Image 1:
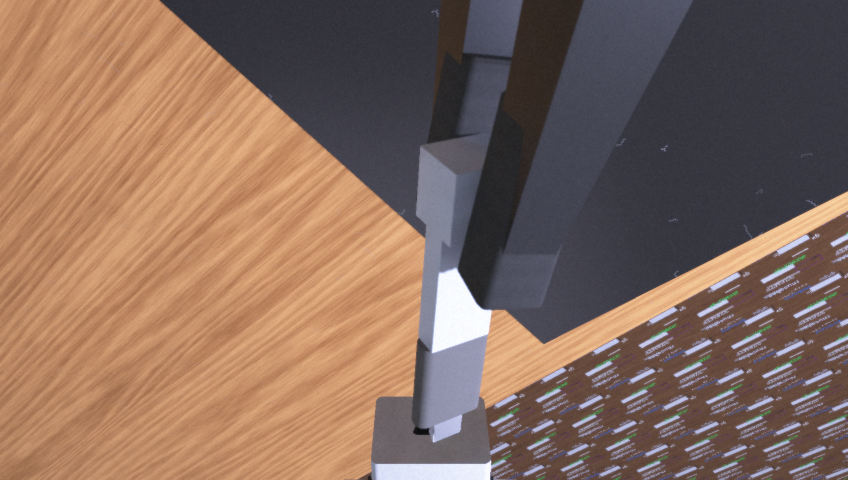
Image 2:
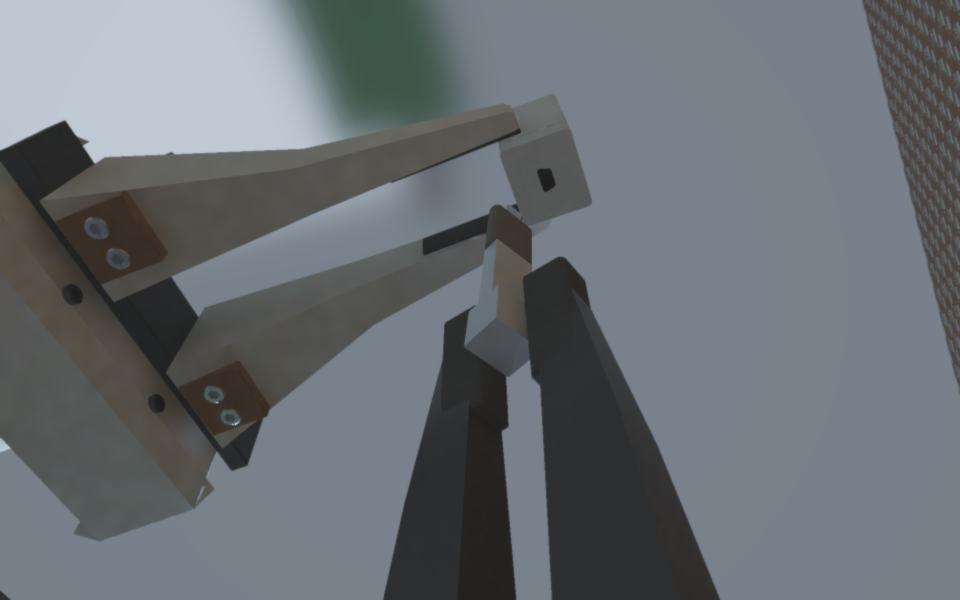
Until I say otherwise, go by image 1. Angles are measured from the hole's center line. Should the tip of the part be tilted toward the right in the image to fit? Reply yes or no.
yes
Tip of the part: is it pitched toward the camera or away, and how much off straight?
Away, 5.7°
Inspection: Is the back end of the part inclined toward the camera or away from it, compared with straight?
The back end is inclined 5.7° toward the camera.
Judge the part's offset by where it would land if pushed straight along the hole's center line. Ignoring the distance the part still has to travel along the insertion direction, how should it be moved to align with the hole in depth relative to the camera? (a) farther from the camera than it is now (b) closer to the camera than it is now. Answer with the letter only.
a
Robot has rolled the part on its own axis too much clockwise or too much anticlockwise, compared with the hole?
anticlockwise
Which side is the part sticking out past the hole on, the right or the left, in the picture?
right
